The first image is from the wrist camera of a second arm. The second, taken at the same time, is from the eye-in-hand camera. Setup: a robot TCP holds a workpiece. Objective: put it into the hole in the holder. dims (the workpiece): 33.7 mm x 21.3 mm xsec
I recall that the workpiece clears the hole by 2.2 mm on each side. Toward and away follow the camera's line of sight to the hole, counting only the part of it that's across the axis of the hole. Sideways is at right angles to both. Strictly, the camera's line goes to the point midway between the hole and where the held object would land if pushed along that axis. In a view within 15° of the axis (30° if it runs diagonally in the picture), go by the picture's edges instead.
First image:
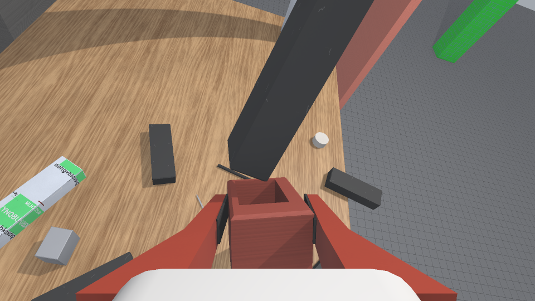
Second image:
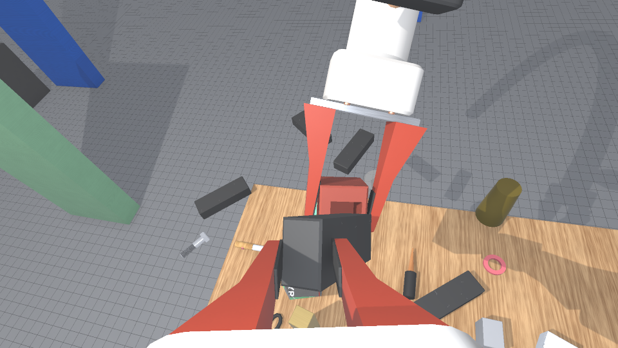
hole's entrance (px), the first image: [259, 190]
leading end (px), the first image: [244, 160]
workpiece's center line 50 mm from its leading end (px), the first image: [288, 81]
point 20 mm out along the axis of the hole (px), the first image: [259, 156]
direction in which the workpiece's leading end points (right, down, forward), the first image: [-0.46, 0.82, 0.34]
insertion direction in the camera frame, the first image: [0.00, 0.98, 0.21]
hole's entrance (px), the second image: [345, 224]
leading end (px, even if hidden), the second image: [357, 235]
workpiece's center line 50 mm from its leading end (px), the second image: [336, 242]
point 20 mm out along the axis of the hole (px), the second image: [348, 232]
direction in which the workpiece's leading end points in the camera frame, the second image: [0.41, 0.09, 0.91]
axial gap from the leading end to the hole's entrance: 17 mm
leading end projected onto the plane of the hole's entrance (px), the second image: [354, 228]
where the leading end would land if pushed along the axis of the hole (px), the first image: [245, 189]

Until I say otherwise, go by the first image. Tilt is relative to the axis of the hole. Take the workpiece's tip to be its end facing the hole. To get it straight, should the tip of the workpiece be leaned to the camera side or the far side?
Lean it 12° to the camera side.

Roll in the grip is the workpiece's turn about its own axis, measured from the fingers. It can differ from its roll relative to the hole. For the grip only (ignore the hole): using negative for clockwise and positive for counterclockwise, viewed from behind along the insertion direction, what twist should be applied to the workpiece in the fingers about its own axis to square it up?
4°

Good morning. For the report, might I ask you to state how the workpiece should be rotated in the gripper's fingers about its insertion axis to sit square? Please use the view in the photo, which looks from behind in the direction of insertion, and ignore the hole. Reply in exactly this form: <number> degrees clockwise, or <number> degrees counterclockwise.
4 degrees counterclockwise

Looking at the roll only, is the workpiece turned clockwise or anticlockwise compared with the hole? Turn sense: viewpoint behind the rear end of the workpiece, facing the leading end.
anticlockwise

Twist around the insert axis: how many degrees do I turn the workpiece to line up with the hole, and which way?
3°, clockwise

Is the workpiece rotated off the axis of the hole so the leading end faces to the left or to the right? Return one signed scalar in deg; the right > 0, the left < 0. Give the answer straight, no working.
-27

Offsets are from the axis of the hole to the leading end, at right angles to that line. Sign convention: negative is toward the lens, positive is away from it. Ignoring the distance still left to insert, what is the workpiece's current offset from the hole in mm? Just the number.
2
